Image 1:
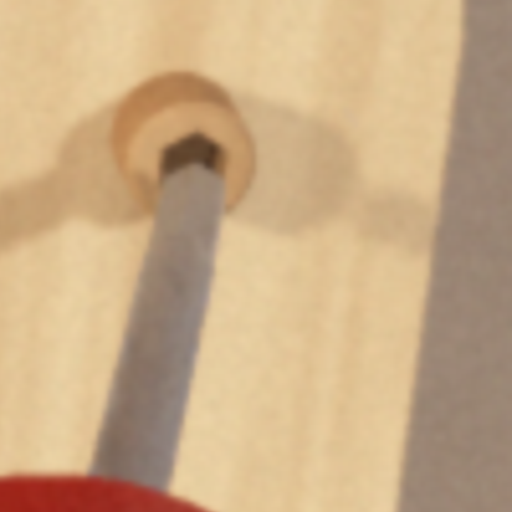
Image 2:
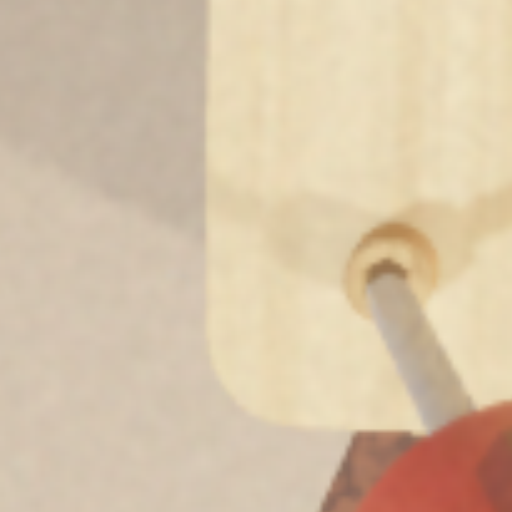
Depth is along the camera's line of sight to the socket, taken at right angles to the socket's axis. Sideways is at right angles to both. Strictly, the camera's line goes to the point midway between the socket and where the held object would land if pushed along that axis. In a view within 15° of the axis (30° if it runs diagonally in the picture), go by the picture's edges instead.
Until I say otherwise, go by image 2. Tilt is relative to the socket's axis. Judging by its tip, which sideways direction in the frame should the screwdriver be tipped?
Right
